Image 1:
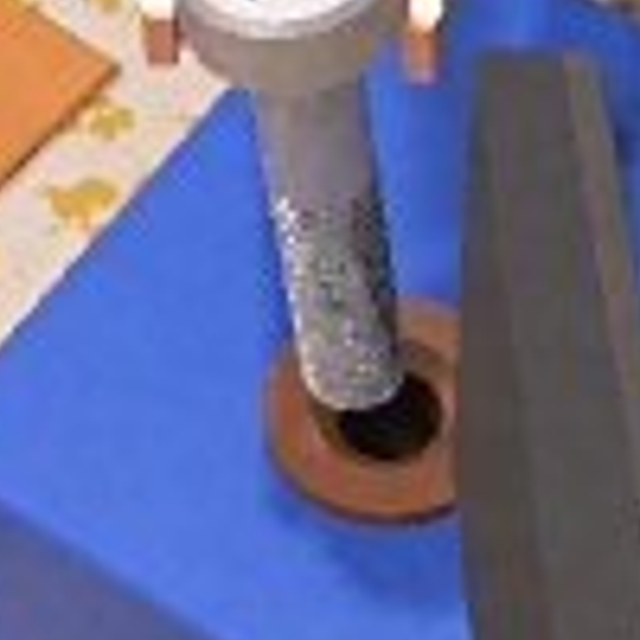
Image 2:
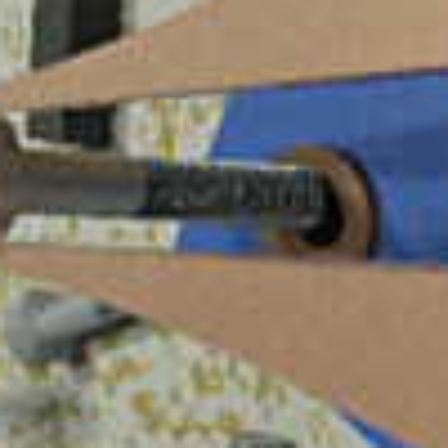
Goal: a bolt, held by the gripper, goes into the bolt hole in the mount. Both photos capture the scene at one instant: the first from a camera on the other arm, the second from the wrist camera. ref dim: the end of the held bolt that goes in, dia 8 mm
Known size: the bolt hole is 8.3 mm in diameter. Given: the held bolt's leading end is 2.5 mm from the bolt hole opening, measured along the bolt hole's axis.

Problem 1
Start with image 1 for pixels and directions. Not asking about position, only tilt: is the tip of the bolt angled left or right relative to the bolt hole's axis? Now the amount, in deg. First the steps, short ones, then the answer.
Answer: Tip at (354, 367)
30 mm back along its center line: (317, 145)
If it were straight, that would be at (348, 137)
The difference has a component of 30.7 px left
At about 14.54 px/mm, that's 30.7 / 14.54 = 2.1 mm
Its back end leans asin(2.1 / 30) = 4° that way, so its tip points right
=> 4 deg right
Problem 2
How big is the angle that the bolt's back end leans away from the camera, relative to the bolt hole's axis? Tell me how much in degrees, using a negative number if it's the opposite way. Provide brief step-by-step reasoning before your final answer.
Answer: If it were straight, the bolt would be seen about 32° from end-on
It's seen about 31° from end-on
Its back end leans 32 - 31 = 1° toward the camera, so its tip points away from the camera
=> -1
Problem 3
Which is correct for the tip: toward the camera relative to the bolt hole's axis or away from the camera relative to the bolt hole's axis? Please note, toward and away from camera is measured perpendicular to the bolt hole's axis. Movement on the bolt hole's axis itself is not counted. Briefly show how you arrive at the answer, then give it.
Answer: Image 1: tip at (354, 367), bolt hole at (389, 402)
Image 2: tip at (302, 198), bolt hole at (309, 218)
Let g be the gap along the axis, d the offset away from image 1's camera, and s the offset to the right in image 1
s ≈ -2.5 mm
In image 1 it looks 2.6 mm out along the axis: 0.52 g + 0.85 d + 0.01 s = 2.6
In image 2 it looks 0.7 mm out along the axis: 0.7 g - 0.72 d - 0.04 s = 0.7
Solving: g = 2.5 mm, d = 1.6 mm
=> away
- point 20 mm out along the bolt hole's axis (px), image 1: (387, 255)
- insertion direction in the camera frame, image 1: [0.04, 0.57, 0.82]
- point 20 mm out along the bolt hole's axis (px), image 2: (189, 223)
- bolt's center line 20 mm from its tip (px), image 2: (177, 190)
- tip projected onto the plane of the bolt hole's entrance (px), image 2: (316, 198)
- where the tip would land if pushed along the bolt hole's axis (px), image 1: (355, 385)
